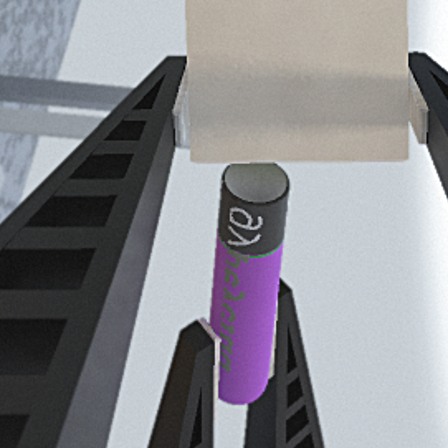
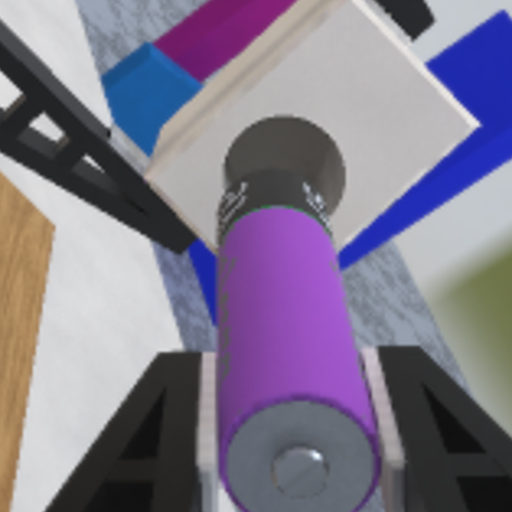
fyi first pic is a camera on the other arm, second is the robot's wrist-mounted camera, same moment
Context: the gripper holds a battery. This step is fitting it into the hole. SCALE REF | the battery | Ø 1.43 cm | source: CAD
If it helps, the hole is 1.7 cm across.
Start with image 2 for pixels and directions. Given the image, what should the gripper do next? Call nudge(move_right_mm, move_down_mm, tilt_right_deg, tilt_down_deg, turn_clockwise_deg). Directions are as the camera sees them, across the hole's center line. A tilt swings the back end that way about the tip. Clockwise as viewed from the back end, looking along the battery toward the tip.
nudge(2.0, -3.2, -1, -11, 0)
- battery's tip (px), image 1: [255, 179]
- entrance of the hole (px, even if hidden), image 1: [272, 131]
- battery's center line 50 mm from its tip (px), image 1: [236, 371]
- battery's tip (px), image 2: [271, 218]
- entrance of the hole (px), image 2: [284, 176]
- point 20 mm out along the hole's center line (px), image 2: [291, 211]
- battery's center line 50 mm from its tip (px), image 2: [299, 466]
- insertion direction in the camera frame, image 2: [0.07, -0.06, 1.00]
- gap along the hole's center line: 10.6 mm
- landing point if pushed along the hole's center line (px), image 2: [269, 199]
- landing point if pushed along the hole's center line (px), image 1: [254, 129]
